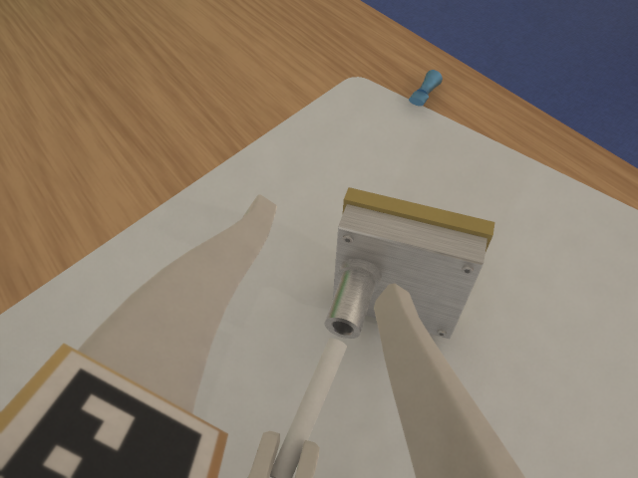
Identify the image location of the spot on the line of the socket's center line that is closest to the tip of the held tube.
(338,340)
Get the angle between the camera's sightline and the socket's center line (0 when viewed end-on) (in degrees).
60.6
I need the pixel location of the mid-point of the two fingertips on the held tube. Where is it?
(292,440)
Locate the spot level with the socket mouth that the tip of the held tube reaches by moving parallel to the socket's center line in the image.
(341,331)
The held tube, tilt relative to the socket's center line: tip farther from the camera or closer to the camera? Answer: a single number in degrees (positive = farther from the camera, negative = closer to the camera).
-9.0
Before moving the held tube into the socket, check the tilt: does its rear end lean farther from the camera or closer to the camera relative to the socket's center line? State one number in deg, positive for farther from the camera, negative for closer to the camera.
9.0
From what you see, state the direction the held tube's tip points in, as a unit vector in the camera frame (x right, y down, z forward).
[0.40, -0.79, 0.46]
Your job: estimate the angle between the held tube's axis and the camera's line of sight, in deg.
71.3
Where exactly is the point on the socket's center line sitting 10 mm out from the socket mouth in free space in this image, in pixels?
(336,347)
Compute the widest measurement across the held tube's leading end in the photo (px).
20
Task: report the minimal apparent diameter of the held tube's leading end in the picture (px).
6
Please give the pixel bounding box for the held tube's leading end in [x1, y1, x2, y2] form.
[328, 338, 346, 348]
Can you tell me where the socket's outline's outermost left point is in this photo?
(332,324)
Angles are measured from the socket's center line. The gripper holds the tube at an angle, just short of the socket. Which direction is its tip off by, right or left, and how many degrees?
Right, 4.5 degrees
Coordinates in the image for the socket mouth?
(342,328)
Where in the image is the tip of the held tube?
(337,343)
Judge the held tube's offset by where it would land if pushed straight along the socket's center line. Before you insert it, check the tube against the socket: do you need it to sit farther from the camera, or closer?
Closer
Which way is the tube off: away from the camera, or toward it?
away
